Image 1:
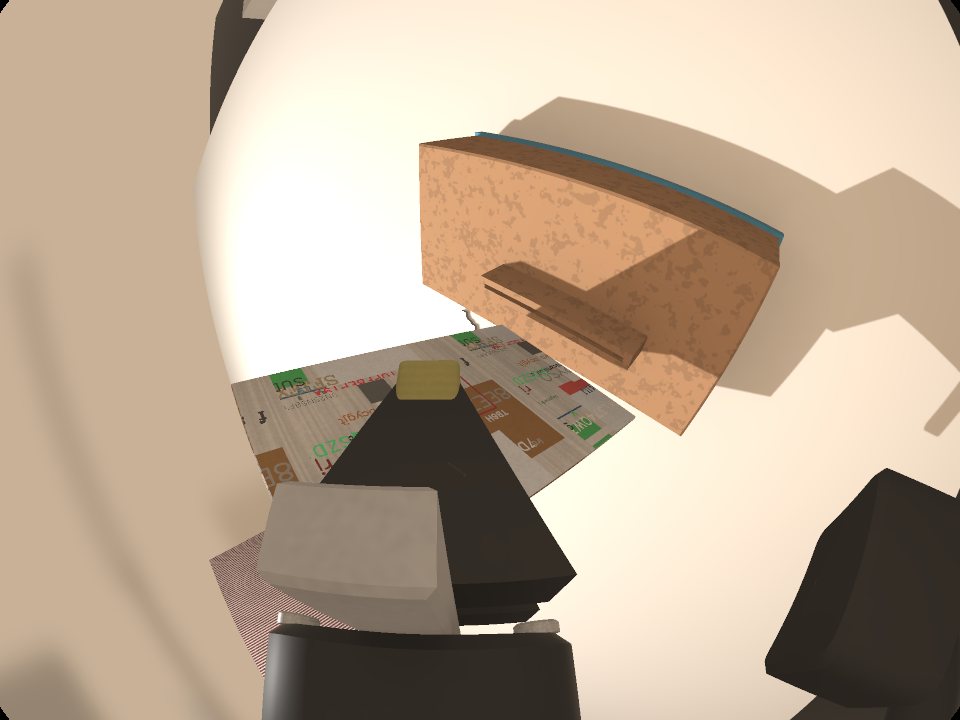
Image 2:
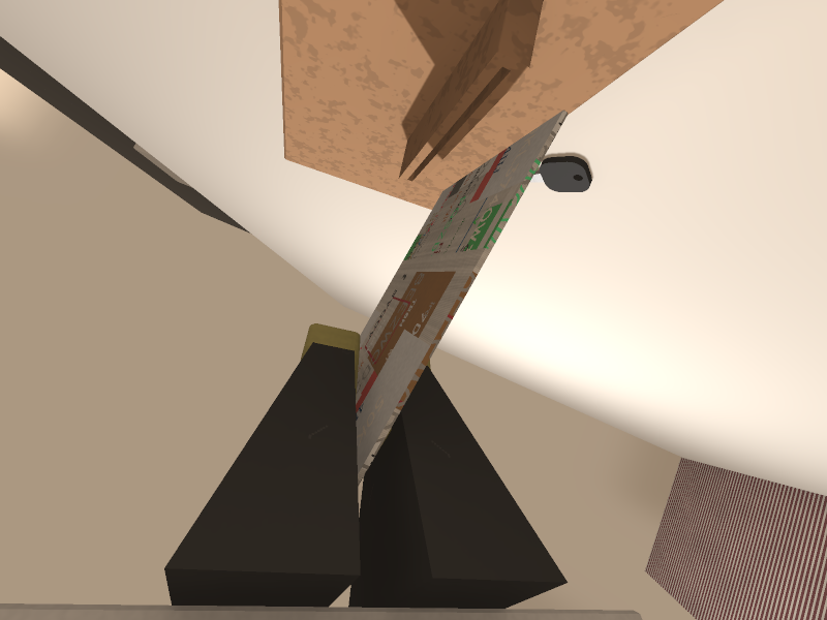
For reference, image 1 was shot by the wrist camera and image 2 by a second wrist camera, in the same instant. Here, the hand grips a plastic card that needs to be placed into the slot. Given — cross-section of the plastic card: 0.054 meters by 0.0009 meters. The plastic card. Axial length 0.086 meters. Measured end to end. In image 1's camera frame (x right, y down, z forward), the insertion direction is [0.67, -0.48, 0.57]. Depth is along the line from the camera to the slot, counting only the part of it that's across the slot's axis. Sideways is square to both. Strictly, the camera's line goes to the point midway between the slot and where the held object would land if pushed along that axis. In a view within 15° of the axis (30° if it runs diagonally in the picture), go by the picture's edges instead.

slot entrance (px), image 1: (548, 318)
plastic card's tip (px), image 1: (563, 366)
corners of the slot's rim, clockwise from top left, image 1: (485, 284), (621, 357), (620, 361), (485, 288)
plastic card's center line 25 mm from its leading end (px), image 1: (507, 387)
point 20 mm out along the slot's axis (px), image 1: (510, 347)
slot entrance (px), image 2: (444, 140)
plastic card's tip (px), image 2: (485, 164)
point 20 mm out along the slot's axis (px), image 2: (426, 218)
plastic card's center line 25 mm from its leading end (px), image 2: (427, 265)
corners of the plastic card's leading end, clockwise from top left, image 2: (444, 189), (558, 112), (562, 116), (447, 191)
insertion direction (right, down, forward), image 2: [0.21, -0.97, 0.09]
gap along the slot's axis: 9.2 mm
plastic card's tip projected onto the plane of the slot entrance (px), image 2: (493, 124)
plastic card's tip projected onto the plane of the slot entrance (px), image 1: (578, 352)
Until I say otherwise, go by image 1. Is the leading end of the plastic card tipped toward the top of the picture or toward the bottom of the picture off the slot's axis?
down
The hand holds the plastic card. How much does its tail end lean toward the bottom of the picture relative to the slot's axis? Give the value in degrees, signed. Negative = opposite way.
-14.2
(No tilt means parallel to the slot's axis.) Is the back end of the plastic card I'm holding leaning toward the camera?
Yes.
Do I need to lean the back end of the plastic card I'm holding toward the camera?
No.
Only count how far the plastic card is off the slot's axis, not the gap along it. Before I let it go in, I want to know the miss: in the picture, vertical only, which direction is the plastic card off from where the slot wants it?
Down
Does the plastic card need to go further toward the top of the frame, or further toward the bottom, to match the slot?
Further toward the top
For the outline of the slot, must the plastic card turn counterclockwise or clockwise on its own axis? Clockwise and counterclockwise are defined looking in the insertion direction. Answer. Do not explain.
clockwise
